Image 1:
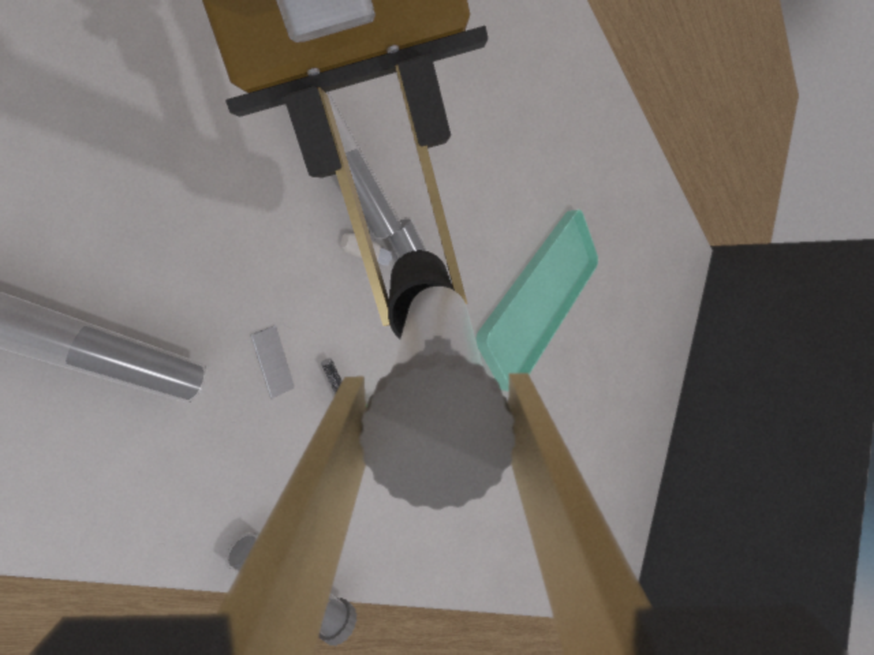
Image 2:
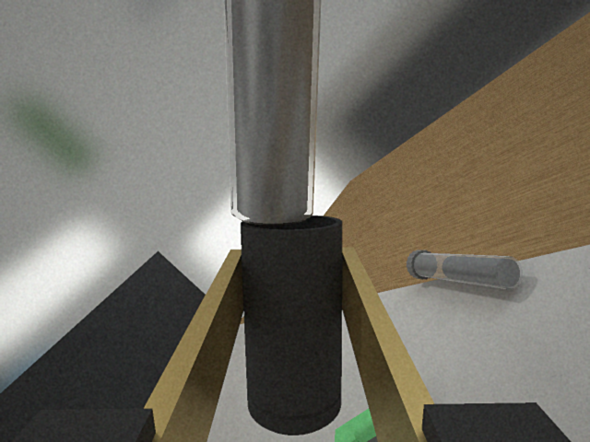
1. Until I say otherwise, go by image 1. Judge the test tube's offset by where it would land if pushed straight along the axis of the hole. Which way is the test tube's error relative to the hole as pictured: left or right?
Right
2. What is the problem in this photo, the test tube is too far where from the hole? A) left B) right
B
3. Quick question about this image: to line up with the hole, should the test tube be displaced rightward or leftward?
It should be displaced leftward.
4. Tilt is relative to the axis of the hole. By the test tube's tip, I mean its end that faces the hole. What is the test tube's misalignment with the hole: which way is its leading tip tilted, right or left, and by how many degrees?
Right, 3 degrees
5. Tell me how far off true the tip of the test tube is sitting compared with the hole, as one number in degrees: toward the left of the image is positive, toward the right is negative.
-3°
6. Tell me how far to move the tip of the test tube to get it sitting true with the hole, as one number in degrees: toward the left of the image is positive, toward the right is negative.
3°
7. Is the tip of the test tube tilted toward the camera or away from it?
away
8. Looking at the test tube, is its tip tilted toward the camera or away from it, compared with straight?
away
